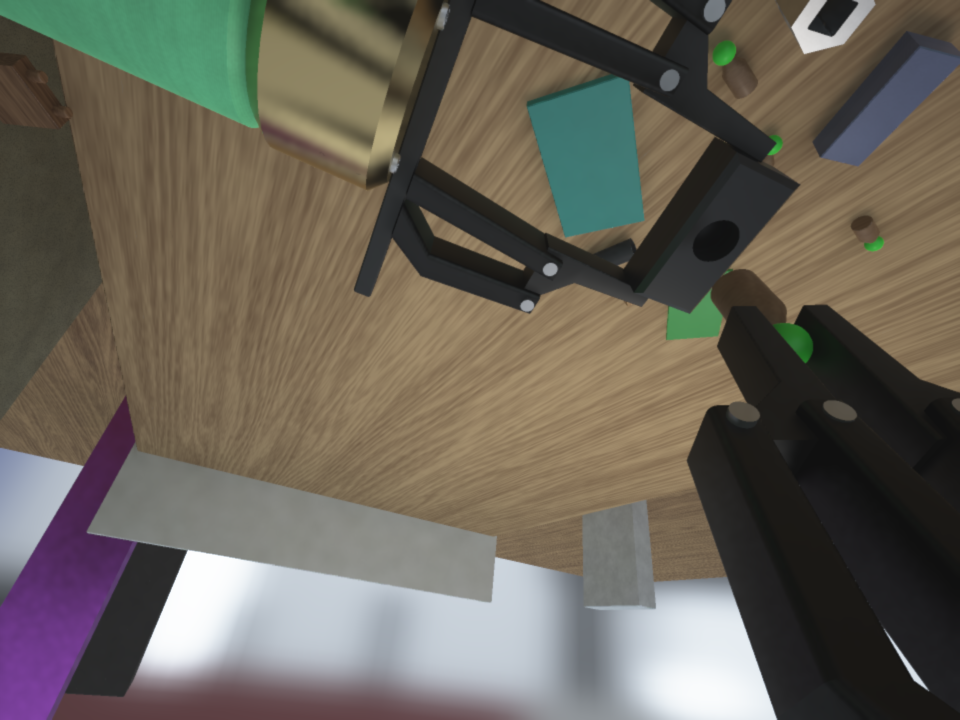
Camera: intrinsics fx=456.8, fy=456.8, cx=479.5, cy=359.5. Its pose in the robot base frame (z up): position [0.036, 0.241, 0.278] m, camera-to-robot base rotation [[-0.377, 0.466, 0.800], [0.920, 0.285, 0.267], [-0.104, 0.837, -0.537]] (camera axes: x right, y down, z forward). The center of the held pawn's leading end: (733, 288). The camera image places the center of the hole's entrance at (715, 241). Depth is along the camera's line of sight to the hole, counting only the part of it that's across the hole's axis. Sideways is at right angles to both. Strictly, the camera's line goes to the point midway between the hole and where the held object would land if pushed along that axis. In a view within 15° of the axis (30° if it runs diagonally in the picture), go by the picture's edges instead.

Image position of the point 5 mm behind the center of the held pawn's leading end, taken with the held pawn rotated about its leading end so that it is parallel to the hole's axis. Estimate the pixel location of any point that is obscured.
(741, 298)

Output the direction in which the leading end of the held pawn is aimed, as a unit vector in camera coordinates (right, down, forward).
[0.01, -0.63, 0.78]

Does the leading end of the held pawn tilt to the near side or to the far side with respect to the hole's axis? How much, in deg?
Far side, 2°

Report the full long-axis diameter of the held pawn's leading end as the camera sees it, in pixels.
47 px

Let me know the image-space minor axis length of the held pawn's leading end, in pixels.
32 px

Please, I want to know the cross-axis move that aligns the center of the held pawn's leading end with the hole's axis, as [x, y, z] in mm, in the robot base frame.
[-4.4, -0.6, -1.4]

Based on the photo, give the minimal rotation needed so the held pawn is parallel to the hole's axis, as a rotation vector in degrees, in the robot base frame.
[-2, 1, -1]

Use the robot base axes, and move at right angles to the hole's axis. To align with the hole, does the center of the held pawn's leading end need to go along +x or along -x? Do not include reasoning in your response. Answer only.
-x

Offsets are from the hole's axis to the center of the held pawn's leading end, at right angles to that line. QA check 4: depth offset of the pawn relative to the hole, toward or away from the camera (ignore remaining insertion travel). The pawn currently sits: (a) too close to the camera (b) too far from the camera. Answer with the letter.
b

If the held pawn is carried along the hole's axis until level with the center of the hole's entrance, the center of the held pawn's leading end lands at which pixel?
(706, 255)

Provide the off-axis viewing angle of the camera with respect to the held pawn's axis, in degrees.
40°

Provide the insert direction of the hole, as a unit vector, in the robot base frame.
[0.31, 0.00, -0.95]

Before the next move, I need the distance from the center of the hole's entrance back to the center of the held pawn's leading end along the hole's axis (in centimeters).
1.83 cm
